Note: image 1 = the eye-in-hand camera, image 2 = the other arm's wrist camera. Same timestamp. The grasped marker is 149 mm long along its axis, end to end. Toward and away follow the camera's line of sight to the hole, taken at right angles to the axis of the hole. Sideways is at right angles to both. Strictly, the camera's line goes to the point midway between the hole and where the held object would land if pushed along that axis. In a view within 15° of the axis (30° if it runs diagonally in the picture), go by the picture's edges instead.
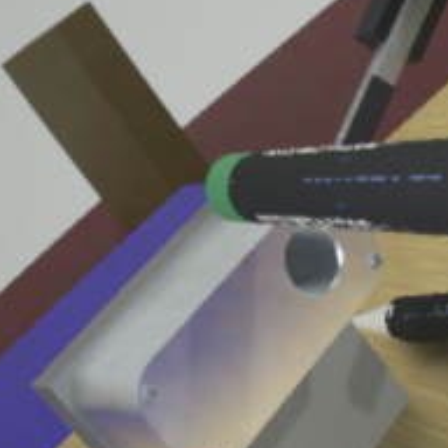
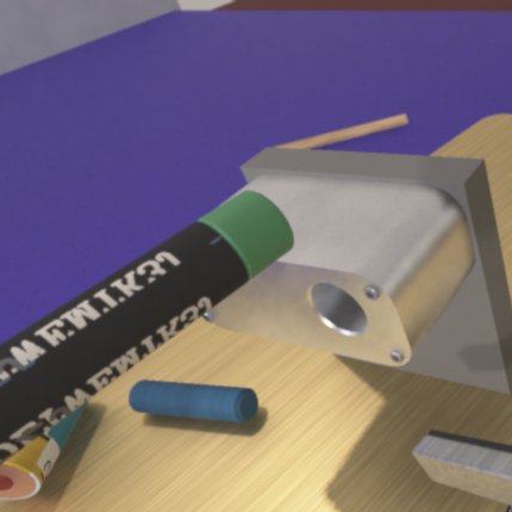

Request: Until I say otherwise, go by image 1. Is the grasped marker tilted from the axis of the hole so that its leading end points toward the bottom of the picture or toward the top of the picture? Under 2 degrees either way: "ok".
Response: up

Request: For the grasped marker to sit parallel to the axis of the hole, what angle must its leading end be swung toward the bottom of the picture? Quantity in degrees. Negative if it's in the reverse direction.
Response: 6

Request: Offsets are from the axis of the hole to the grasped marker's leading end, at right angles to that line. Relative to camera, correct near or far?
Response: Far

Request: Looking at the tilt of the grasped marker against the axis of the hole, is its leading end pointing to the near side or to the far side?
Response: far side
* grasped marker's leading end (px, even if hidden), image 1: (235, 187)
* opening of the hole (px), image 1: (313, 259)
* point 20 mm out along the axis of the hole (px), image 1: (359, 253)
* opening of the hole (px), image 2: (337, 309)
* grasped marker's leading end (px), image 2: (270, 219)
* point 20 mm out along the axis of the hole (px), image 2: (292, 360)
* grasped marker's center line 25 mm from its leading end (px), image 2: (183, 279)
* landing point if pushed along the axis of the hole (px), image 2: (274, 215)
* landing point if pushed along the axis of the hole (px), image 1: (232, 188)
